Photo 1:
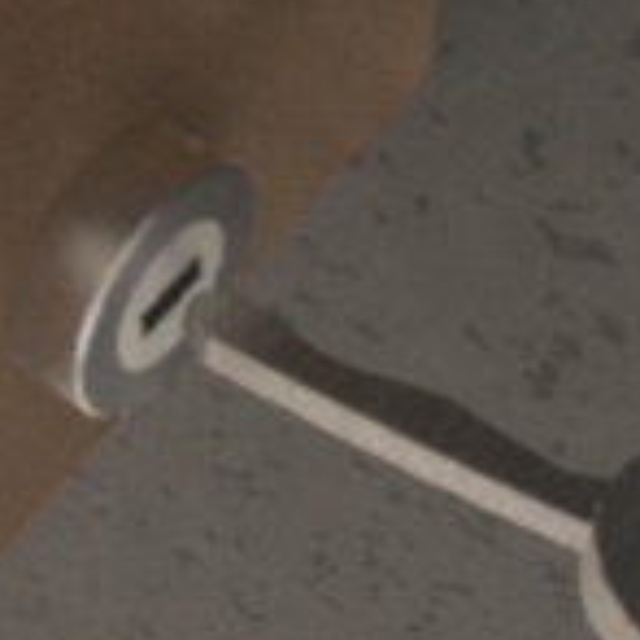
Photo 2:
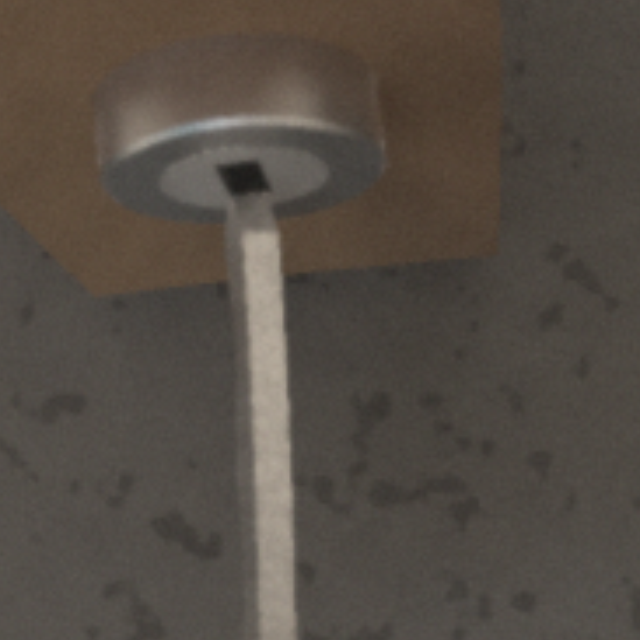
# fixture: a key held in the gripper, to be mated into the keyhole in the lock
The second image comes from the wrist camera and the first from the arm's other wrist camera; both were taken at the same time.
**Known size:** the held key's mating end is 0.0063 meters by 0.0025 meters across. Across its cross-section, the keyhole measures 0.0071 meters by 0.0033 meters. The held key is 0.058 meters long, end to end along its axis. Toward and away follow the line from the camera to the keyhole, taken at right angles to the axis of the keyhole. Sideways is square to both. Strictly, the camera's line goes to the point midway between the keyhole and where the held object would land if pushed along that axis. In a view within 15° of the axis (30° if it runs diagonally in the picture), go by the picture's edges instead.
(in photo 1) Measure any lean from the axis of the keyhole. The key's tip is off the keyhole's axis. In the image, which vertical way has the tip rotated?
Down
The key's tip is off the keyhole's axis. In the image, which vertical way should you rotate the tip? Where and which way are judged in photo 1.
Up
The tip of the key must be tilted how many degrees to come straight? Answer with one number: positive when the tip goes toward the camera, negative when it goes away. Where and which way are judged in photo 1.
-5°
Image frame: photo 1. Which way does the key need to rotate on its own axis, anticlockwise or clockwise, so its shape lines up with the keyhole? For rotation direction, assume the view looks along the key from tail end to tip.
anticlockwise
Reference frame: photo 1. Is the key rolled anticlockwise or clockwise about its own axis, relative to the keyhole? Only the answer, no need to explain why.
clockwise
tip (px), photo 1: (190, 308)
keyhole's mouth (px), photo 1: (171, 295)
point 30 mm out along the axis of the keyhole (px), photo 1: (534, 519)
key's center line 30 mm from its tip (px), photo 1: (577, 502)
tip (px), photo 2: (247, 200)
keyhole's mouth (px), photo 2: (244, 178)
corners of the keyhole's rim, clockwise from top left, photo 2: (213, 164), (258, 158), (273, 191), (230, 197)
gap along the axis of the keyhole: 1.8 mm
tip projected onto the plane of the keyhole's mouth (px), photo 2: (244, 178)
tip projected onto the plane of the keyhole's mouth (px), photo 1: (170, 295)
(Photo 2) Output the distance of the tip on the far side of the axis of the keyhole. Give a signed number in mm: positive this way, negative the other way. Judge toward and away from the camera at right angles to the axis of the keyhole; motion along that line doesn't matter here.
0.0
